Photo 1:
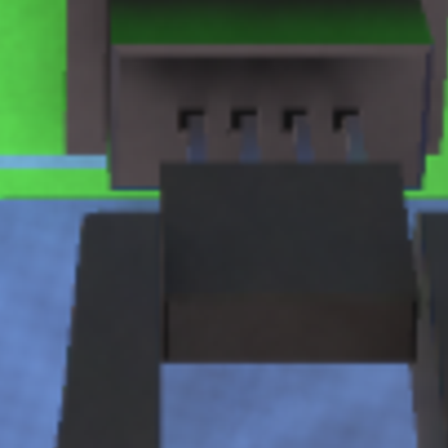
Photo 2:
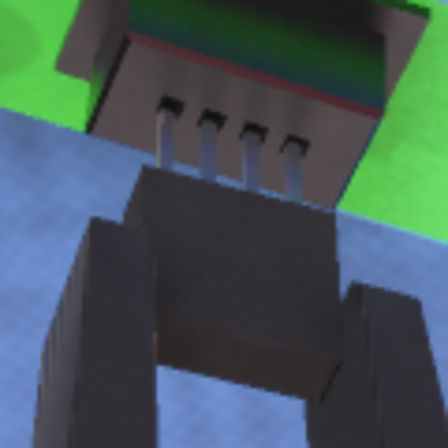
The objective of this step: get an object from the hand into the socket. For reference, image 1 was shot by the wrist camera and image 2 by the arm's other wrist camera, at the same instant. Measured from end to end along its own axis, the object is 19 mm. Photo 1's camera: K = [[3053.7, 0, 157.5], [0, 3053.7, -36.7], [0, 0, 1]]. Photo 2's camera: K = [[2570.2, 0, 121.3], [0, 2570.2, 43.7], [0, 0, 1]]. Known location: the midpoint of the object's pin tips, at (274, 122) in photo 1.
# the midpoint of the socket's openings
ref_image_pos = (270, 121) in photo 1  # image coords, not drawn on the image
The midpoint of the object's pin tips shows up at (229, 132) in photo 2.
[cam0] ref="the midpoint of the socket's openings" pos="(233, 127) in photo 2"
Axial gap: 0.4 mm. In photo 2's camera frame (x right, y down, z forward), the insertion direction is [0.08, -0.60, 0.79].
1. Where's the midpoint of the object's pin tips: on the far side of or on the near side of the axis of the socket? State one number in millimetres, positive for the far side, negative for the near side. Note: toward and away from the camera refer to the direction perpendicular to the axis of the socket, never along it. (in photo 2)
0
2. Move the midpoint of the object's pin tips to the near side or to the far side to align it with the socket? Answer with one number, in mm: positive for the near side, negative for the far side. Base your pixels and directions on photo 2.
0
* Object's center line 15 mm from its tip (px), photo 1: (286, 285)
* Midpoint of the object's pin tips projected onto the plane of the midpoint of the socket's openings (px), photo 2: (229, 128)
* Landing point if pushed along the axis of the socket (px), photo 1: (274, 119)
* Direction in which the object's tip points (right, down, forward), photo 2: [0.03, -0.60, 0.80]
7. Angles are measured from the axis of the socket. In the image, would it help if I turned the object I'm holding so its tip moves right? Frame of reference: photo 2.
Yes
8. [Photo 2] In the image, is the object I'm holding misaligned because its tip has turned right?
No
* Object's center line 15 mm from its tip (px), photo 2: (230, 309)
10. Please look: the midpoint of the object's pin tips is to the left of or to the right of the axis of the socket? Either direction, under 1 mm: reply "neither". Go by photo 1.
neither
